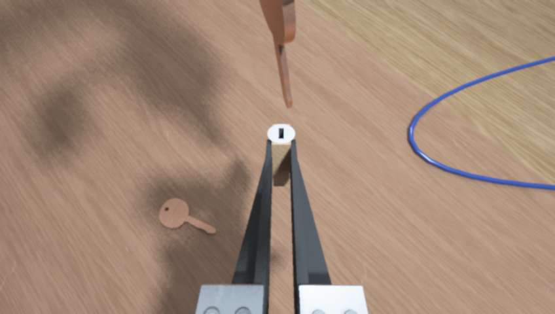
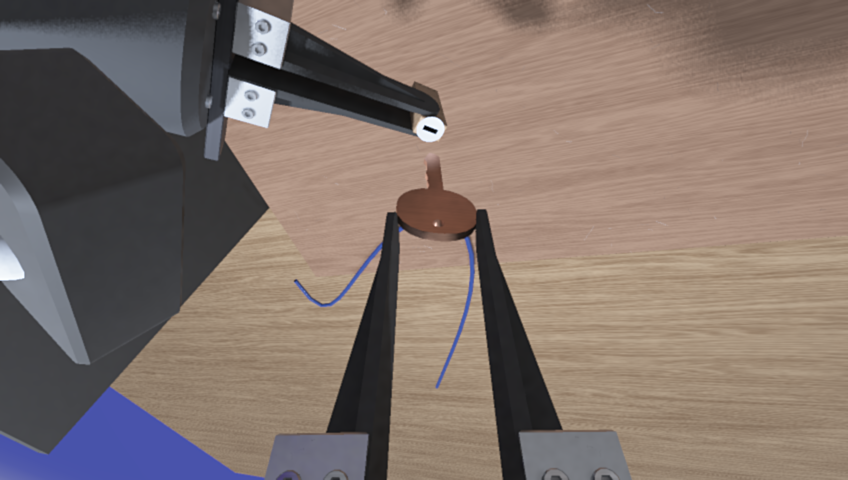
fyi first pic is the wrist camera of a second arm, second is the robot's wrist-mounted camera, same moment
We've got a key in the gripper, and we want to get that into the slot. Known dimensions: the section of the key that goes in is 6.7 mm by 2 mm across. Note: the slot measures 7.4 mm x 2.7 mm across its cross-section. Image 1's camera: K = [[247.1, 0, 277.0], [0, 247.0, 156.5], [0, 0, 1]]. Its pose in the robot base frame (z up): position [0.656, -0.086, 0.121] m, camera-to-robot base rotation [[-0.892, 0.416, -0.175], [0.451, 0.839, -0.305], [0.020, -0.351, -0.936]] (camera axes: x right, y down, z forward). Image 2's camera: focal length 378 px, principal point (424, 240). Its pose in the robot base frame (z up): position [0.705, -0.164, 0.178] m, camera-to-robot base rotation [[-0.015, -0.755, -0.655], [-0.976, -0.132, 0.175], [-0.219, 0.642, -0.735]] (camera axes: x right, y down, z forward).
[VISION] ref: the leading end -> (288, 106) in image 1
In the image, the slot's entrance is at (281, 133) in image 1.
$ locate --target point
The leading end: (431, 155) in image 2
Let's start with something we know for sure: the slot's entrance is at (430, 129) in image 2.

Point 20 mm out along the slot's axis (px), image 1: (281, 98)
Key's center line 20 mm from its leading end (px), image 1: (283, 67)
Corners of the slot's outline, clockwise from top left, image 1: (278, 128), (284, 128), (284, 139), (278, 139)
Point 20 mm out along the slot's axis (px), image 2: (436, 155)
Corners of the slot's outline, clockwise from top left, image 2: (424, 124), (438, 129), (436, 134), (421, 129)
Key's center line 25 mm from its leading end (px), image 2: (433, 183)
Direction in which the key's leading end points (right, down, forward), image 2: [-0.03, -0.61, 0.79]
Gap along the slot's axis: 15.8 mm
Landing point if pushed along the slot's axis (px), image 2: (427, 135)
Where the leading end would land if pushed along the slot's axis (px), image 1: (288, 133)
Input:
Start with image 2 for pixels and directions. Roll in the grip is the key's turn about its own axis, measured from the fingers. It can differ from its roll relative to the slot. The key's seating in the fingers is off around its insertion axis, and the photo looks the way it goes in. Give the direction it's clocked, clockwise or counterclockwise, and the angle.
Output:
clockwise, 9°
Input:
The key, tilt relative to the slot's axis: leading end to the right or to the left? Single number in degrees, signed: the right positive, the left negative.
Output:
3
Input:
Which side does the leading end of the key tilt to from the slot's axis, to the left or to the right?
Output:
Right
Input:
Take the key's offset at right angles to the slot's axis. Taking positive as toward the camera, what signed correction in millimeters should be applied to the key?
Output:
+2.5 mm
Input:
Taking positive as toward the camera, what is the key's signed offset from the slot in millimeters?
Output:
-2.5 mm
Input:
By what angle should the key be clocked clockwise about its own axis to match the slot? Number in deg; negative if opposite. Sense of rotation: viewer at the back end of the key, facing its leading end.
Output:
19
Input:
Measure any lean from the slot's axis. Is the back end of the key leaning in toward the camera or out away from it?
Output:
toward
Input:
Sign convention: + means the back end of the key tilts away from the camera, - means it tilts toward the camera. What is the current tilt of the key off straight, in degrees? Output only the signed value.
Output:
-11
